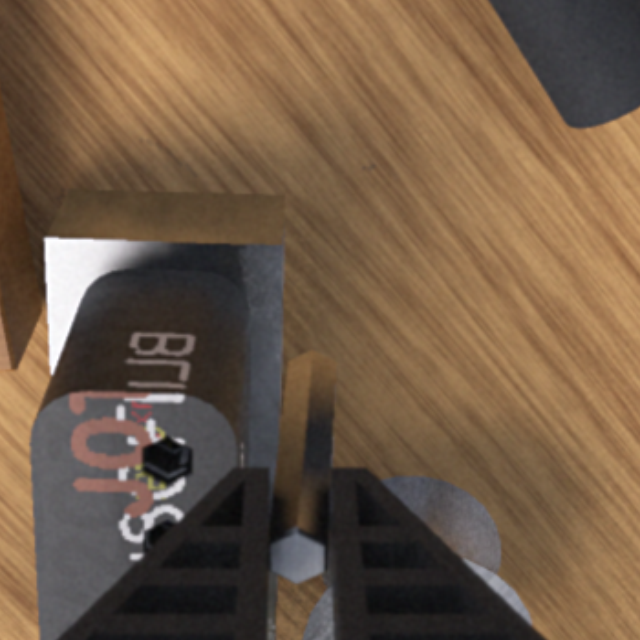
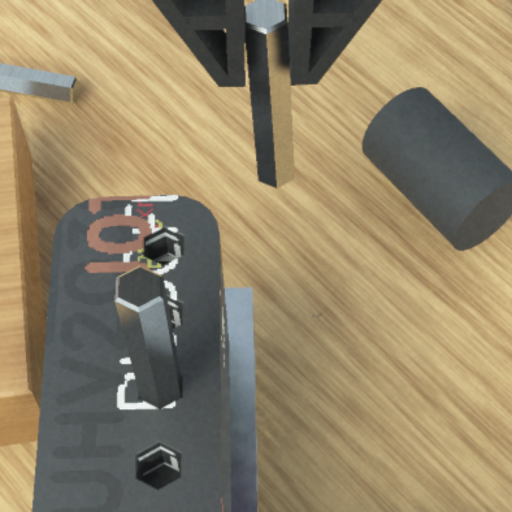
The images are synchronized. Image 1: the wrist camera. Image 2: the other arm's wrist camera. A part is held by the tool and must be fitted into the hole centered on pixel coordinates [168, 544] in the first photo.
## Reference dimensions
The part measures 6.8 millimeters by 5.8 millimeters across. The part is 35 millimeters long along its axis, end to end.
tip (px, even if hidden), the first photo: (312, 372)
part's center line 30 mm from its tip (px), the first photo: (300, 524)
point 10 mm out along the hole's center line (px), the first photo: (159, 594)
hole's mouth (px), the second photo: (162, 313)
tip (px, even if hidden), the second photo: (276, 172)
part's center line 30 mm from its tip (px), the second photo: (267, 41)
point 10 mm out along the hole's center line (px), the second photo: (155, 277)
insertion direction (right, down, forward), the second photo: [-0.01, 0.48, 0.88]
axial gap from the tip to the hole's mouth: 0.03 cm
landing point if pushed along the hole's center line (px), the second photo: (276, 173)
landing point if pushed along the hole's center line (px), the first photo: (312, 371)

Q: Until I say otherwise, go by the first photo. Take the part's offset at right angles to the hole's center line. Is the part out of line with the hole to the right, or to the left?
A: right

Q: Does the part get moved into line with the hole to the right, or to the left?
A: left

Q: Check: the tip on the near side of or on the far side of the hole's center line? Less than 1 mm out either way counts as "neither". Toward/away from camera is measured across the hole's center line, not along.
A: near side

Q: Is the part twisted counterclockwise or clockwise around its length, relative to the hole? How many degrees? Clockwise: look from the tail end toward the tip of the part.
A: counterclockwise, 1.2°

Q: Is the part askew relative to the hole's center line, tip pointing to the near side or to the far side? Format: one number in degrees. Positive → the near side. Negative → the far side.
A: +1.2

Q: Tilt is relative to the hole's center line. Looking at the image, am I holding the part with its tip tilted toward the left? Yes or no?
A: No

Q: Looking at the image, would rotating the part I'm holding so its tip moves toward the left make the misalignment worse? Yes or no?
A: No
